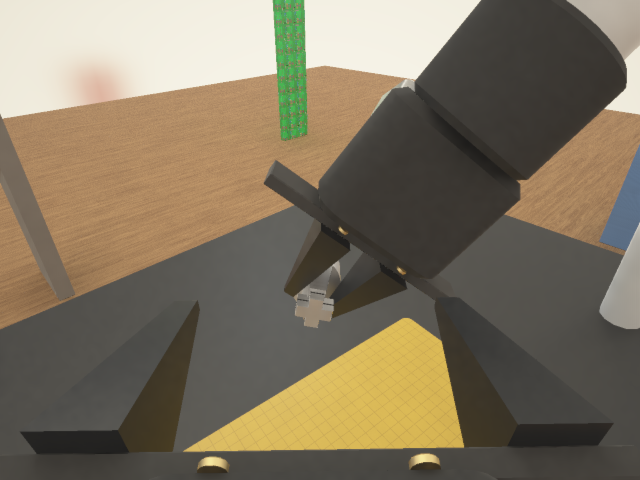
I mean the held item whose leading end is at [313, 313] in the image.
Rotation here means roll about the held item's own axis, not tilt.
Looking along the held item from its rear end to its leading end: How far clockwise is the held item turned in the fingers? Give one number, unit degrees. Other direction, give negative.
26
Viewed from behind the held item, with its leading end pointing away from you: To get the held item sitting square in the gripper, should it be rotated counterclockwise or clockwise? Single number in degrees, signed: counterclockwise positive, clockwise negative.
26
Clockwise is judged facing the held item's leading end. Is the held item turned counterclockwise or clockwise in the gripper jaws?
counterclockwise
